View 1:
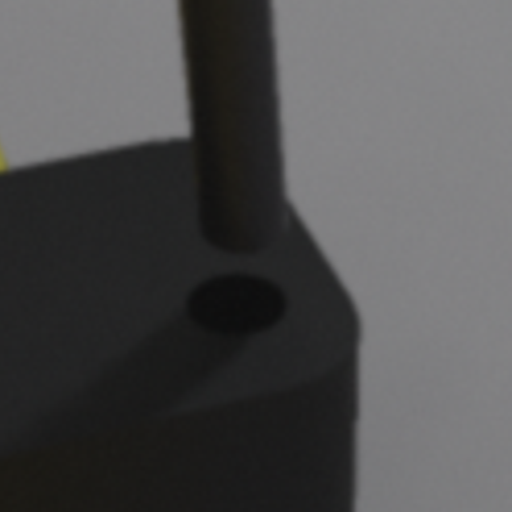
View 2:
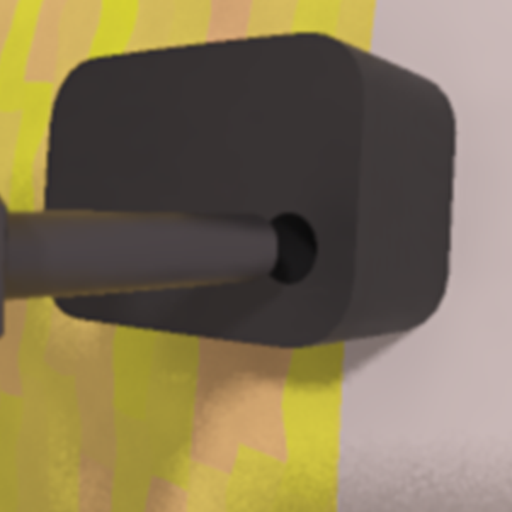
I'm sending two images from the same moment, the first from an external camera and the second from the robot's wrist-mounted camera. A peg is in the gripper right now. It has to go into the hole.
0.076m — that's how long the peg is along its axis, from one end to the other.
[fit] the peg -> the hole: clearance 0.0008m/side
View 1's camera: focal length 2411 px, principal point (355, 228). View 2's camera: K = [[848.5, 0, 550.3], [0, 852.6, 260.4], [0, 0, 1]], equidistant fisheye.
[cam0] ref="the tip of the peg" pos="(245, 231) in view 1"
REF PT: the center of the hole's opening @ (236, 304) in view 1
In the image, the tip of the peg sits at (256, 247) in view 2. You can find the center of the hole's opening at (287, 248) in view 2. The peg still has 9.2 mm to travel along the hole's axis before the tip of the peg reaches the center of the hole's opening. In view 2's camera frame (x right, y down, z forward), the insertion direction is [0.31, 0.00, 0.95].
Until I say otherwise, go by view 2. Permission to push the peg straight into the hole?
No. Swing the peg's tail end 2° up in the image and 5° toward the camera, pivoting on its tip. Move the peg 1.1 mm away from the camera. Then slide it straight in.
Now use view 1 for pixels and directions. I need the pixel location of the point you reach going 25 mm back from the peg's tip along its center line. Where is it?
(228, 35)
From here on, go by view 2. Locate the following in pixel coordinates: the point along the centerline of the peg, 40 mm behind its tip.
(15, 255)
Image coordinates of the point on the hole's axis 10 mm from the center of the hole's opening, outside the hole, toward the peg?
(247, 247)
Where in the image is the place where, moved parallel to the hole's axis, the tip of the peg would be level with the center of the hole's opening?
(293, 247)
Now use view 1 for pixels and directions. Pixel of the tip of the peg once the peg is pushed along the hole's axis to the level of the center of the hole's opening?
(245, 301)
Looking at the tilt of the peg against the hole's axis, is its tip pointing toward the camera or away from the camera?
Away
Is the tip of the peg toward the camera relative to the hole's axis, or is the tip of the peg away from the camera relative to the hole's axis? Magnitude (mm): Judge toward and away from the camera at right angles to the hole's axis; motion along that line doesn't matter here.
Away, 0.5 mm
